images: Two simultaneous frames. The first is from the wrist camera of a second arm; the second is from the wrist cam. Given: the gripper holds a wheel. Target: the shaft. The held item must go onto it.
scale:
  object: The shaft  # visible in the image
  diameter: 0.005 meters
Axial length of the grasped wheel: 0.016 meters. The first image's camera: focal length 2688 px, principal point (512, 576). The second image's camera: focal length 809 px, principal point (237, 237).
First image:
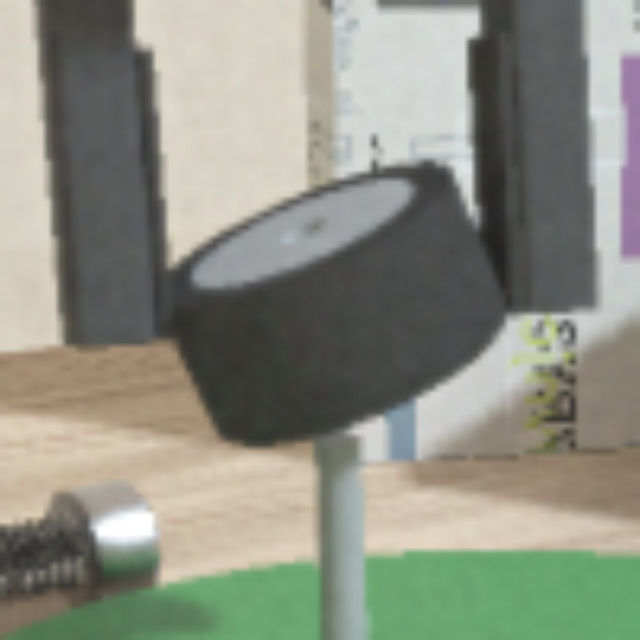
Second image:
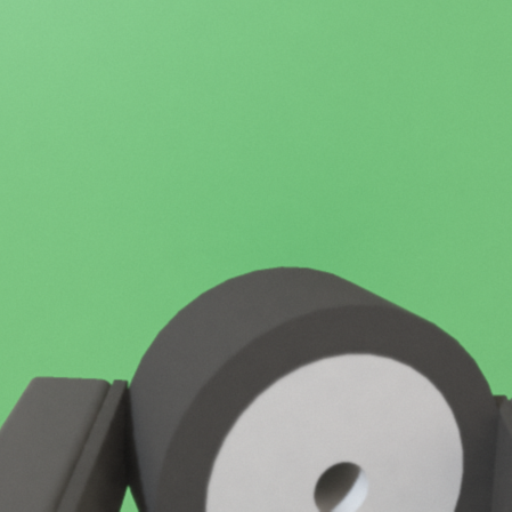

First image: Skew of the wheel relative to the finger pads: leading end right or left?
Right

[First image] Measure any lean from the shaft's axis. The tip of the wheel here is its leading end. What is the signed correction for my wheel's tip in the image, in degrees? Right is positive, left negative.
-21°

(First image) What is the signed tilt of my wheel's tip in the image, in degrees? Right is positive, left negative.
21°

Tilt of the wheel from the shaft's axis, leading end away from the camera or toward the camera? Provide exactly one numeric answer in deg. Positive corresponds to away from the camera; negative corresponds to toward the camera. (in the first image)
4

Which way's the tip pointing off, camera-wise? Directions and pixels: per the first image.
Away from the camera.
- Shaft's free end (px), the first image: (338, 438)
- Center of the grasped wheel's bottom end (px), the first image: (363, 373)
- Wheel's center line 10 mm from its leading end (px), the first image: (326, 287)
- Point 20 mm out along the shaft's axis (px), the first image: (332, 249)
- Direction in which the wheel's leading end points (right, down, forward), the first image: [0.36, 0.85, 0.37]
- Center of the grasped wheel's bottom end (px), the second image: (274, 418)
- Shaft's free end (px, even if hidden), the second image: (298, 402)
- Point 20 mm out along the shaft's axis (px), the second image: (302, 482)
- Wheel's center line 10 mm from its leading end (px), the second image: (312, 459)
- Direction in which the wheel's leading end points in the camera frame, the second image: [-0.31, -0.17, 0.93]
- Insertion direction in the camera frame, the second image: [0.06, -0.16, 0.99]
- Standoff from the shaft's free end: 7.0 mm
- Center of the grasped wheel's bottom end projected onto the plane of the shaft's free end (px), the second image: (275, 395)
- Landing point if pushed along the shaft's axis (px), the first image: (364, 438)
